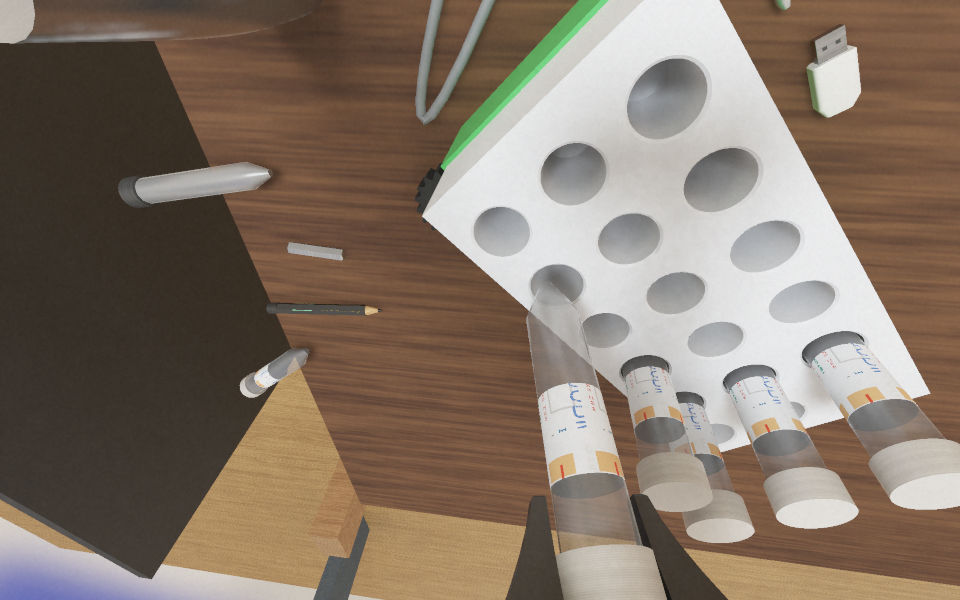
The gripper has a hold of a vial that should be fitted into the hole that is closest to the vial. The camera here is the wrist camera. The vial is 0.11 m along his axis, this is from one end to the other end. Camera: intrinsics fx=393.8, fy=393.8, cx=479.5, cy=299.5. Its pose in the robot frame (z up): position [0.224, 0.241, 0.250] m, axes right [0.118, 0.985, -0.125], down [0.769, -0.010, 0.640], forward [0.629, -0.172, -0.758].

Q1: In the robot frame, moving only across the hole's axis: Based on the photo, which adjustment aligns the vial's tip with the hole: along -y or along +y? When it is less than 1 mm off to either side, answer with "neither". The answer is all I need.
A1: +y
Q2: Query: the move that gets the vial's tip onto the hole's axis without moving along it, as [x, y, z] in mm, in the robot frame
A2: [1.7, 4.5, 0.0]
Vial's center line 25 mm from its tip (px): [555, 330]
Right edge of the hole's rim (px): [583, 286]
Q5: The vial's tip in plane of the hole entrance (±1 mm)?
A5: Yes
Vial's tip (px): [545, 285]
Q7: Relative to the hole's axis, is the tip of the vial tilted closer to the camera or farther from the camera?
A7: Closer
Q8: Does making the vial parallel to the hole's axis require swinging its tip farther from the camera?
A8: Yes
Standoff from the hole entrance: 0.06 cm
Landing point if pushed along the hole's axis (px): [545, 284]
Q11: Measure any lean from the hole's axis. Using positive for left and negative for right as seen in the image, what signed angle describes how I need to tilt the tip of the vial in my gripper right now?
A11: -7.9°
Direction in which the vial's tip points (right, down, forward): [-0.03, -0.72, 0.69]
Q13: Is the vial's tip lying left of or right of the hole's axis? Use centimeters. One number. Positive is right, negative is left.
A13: -0.45
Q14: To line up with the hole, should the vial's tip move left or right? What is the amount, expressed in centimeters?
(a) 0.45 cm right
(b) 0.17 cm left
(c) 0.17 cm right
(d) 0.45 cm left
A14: a
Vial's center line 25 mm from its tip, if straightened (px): [546, 325]
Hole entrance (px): [556, 287]
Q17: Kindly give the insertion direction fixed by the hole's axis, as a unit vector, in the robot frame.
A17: [0.00, 0.00, -1.00]
